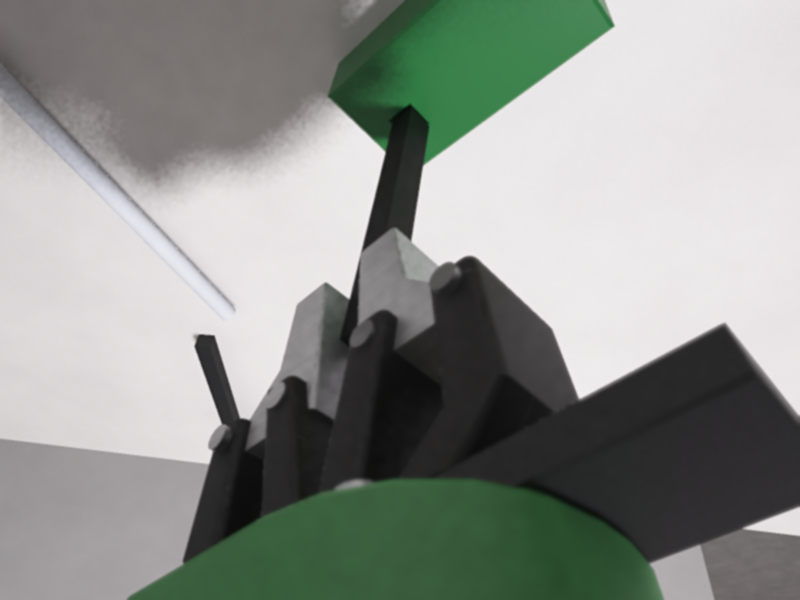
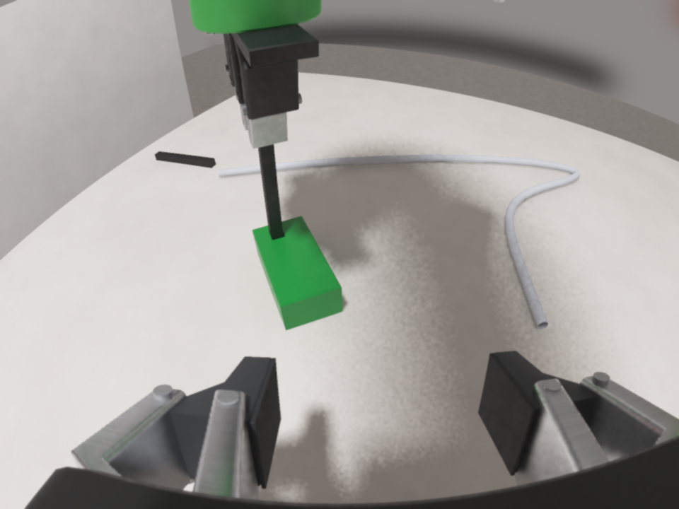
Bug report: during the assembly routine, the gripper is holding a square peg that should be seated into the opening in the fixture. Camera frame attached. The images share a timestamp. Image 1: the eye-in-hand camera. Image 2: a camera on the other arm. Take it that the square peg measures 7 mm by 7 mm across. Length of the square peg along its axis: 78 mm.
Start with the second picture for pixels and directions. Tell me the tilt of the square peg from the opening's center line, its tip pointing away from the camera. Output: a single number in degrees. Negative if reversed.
0
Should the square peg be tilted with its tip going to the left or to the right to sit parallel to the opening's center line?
Right
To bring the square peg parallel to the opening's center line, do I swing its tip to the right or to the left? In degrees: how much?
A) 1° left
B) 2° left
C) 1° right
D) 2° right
D
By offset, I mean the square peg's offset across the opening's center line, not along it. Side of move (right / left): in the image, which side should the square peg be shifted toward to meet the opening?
Right
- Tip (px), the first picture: (410, 124)
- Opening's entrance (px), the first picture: (409, 122)
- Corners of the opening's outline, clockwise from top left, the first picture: (389, 120), (409, 104), (428, 123), (408, 139)
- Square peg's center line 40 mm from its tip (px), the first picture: (392, 214)
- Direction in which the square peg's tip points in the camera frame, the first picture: [0.11, -0.70, 0.71]
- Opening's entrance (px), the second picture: (277, 234)
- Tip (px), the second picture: (276, 234)
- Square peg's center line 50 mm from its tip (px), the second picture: (267, 157)
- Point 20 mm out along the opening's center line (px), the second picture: (272, 206)
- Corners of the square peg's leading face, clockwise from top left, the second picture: (268, 232), (280, 229), (283, 236), (271, 239)
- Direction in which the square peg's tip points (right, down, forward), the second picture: [-0.01, 0.74, 0.67]
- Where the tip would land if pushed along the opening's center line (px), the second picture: (276, 234)
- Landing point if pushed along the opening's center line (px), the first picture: (411, 123)
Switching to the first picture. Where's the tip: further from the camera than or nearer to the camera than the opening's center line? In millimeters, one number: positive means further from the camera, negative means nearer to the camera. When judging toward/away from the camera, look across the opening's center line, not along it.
0.5
